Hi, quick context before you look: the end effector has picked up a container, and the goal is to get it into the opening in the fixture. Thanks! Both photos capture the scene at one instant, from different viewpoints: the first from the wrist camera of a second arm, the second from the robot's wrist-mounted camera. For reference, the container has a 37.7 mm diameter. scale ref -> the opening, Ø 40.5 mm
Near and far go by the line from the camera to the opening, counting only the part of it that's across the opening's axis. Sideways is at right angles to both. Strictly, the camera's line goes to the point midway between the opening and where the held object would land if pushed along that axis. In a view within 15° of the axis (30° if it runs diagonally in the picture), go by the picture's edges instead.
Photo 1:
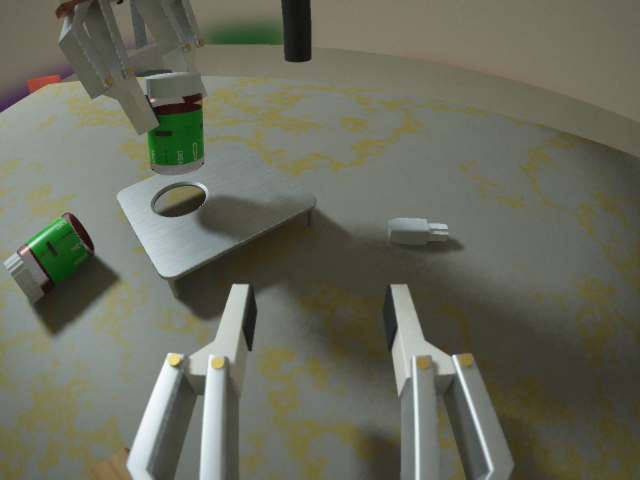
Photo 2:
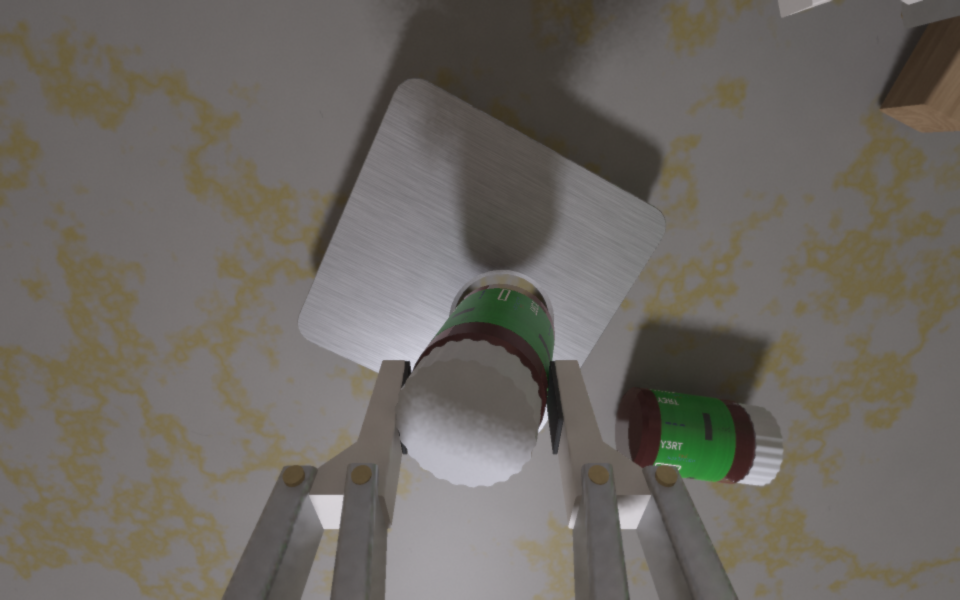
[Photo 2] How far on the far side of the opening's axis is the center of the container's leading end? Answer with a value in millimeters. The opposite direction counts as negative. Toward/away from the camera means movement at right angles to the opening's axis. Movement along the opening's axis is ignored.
-5.8
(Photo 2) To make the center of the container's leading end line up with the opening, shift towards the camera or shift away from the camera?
away
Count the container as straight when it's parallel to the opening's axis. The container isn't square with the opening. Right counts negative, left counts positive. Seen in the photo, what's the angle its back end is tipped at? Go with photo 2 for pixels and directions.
12°
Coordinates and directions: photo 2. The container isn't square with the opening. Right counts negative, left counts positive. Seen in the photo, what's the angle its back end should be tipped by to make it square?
-12°
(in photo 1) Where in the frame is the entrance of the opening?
[179, 198]
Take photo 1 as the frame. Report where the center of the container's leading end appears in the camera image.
[177, 166]
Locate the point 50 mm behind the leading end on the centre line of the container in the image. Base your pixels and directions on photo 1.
[173, 93]
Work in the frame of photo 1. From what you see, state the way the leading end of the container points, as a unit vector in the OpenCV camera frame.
[-0.08, 0.85, 0.52]
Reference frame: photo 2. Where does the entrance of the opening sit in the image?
[501, 321]
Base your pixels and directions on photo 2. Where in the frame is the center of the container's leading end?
[503, 332]
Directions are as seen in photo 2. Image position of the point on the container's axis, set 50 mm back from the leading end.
[474, 400]
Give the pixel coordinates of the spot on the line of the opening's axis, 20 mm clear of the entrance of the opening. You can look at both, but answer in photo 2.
[503, 338]
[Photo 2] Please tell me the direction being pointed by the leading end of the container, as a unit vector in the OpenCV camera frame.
[0.20, -0.31, 0.93]
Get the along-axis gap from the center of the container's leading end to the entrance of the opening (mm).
28.2 mm
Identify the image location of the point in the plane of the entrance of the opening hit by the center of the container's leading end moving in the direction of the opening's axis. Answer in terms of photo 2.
[499, 308]
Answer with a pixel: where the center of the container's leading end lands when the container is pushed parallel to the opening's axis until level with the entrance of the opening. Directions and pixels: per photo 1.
[185, 199]
